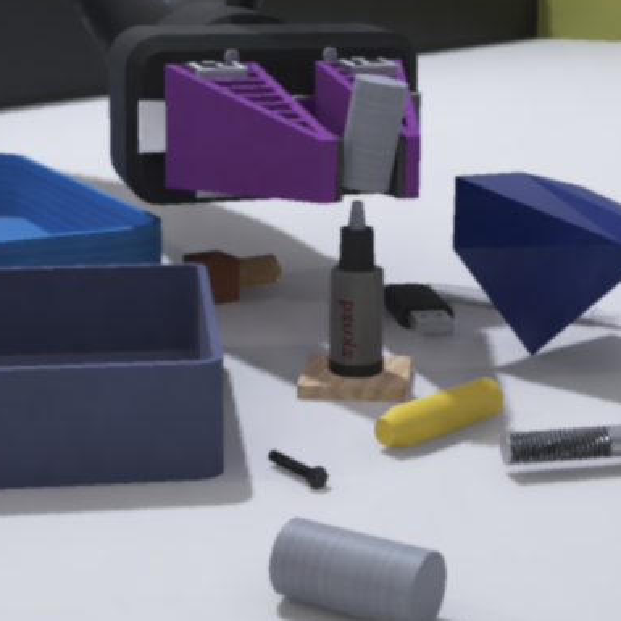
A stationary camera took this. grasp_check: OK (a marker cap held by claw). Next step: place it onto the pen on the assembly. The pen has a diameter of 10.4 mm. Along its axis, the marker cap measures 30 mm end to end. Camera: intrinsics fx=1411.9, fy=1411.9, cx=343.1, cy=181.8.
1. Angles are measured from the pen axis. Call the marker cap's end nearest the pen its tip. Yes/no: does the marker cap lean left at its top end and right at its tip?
no
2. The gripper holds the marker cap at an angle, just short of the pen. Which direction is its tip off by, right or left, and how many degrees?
Left, 10 degrees
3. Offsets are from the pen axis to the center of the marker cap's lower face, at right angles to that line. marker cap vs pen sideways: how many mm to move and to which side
1.2 mm, left
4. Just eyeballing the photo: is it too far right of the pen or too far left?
It's too far right.
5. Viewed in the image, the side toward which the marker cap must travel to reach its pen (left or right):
Left
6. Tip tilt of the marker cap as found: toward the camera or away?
As found, the tip is tilted 3° away from the camera.
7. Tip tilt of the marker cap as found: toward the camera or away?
As found, the tip is tilted 3° away from the camera.
